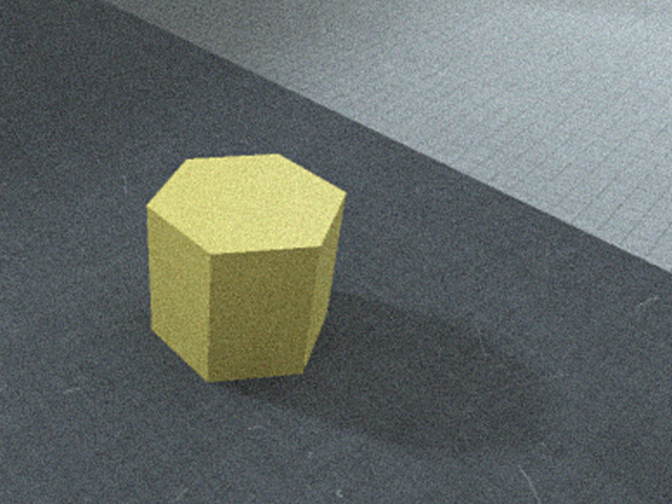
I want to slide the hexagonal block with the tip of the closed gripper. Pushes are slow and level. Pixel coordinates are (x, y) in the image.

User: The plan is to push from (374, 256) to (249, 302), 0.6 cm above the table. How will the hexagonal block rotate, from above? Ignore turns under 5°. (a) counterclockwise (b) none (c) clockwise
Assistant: b
